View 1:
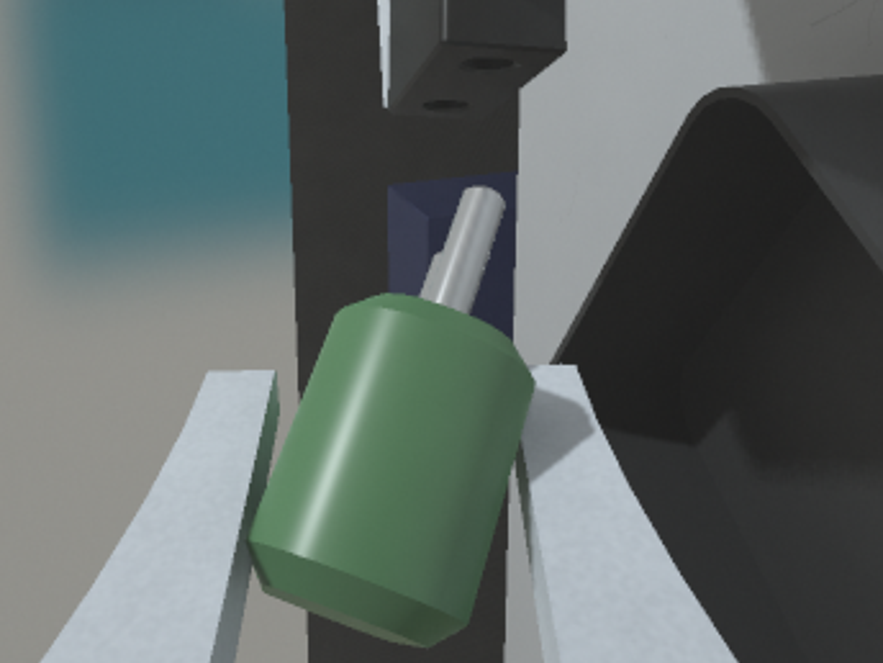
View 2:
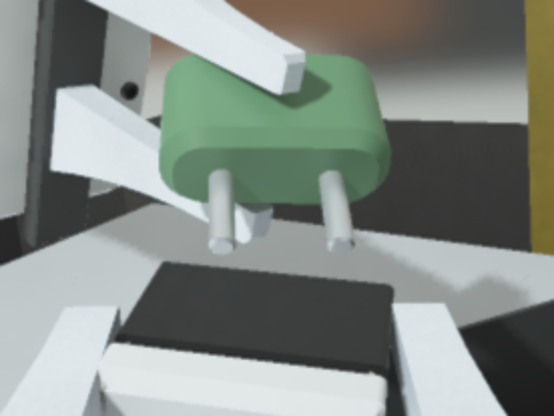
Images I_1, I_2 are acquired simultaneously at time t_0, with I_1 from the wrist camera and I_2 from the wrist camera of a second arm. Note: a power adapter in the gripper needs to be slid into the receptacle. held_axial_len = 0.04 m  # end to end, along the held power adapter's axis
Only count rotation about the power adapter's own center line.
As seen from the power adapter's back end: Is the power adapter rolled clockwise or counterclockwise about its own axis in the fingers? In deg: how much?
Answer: clockwise, 9 degrees
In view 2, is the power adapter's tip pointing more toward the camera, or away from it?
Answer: toward
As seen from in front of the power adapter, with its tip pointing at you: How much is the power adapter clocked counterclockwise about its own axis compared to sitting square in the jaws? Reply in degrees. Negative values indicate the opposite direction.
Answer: +9
